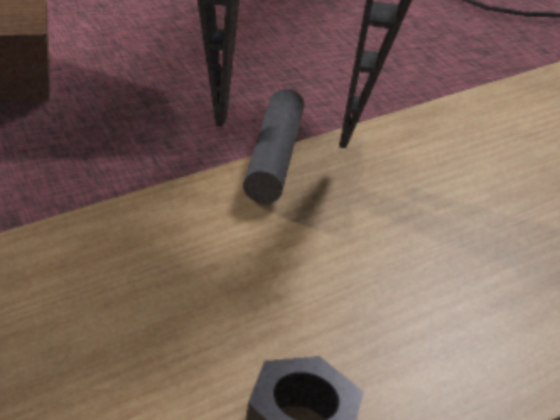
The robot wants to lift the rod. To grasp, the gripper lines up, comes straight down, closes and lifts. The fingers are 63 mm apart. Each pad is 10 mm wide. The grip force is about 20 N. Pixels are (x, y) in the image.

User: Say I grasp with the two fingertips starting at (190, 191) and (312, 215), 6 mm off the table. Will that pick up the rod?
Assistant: No
